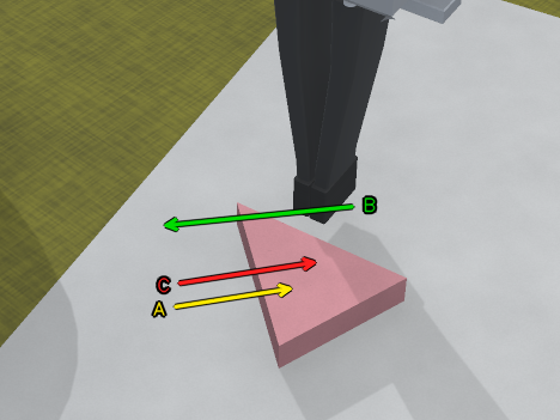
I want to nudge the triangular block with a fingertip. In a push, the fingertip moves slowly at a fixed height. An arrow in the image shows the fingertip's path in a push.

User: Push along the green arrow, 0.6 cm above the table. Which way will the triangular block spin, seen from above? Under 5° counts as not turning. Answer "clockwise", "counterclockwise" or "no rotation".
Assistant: counterclockwise
